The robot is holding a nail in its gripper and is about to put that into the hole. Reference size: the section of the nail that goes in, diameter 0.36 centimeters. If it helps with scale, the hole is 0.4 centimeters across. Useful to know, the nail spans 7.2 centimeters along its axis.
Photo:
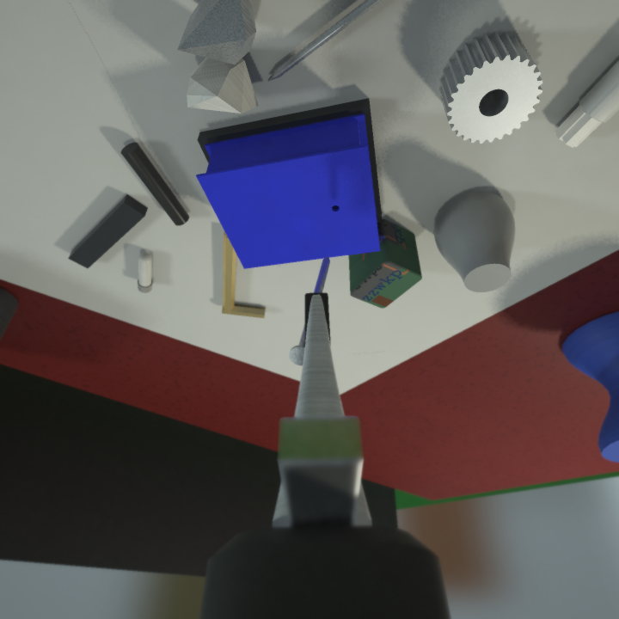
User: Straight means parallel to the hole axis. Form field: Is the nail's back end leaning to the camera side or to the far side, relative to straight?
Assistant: The back end leans 20° to the camera side.
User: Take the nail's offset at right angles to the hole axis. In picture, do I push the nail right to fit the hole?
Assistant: Yes
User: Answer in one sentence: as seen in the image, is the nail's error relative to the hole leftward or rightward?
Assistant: Its error is leftward.
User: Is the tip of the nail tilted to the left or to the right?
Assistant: The tip is tilted to the right.
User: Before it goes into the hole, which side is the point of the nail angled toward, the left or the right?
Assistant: It's angled toward the right.
